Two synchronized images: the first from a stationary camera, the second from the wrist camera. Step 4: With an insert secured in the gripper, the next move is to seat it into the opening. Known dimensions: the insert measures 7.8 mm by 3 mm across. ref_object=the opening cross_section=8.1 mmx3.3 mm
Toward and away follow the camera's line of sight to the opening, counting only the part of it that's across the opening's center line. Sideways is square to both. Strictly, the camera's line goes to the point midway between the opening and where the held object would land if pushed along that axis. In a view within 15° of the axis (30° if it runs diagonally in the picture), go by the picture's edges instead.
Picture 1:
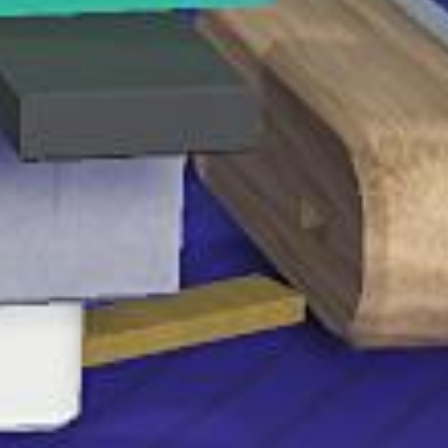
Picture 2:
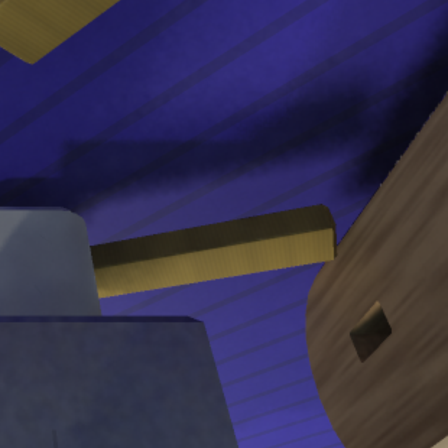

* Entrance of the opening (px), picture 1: (315, 223)
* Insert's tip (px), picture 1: (284, 296)
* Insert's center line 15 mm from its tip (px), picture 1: (165, 321)
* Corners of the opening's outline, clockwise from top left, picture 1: (304, 195), (327, 220), (326, 251), (302, 225)
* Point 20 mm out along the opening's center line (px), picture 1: (122, 231)
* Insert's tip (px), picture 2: (333, 231)
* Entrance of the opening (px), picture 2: (369, 332)
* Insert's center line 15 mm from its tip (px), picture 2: (197, 254)
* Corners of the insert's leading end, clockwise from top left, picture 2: (328, 206), (336, 224), (337, 255), (329, 237)
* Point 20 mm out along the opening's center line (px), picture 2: (183, 332)
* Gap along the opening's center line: 1.4 mm
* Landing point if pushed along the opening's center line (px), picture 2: (345, 231)
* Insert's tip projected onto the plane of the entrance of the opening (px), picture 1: (298, 296)
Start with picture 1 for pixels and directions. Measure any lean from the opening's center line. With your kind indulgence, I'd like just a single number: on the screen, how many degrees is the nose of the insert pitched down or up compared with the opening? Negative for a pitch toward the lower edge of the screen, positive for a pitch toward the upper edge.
+7.6°
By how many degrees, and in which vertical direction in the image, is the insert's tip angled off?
7.6° up
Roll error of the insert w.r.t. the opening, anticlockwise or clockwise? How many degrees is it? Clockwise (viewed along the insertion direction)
0.0°
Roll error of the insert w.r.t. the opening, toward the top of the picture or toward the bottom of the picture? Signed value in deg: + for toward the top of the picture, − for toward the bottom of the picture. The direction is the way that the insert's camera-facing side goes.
0.0
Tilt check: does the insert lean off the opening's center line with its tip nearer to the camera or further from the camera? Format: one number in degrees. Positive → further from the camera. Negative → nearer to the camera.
19.8
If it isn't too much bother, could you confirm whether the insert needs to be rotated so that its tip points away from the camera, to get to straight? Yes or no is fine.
No
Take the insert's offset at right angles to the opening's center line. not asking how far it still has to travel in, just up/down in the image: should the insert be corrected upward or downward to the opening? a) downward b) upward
b
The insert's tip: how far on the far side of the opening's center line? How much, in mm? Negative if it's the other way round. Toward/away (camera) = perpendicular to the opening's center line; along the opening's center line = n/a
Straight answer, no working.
7.1
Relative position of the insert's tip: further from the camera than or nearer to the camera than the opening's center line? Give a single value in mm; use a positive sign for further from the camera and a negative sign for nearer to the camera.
7.1
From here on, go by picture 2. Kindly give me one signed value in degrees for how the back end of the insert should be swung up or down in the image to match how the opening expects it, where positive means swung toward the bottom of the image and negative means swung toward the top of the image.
-9.0°
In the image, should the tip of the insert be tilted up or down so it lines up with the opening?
down
